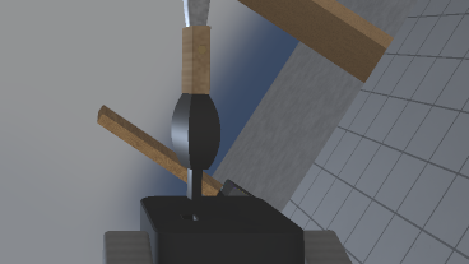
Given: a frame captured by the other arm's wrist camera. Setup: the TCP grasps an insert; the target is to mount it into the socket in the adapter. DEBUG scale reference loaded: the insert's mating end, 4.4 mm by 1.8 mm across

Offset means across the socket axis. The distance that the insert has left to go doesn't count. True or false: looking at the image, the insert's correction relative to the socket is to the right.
False
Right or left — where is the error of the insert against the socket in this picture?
Right
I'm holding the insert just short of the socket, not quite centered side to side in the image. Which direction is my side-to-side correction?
Leftward.
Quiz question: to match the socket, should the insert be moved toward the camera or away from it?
Toward it
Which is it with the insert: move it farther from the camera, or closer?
Move it closer to the camera, 6 mm.
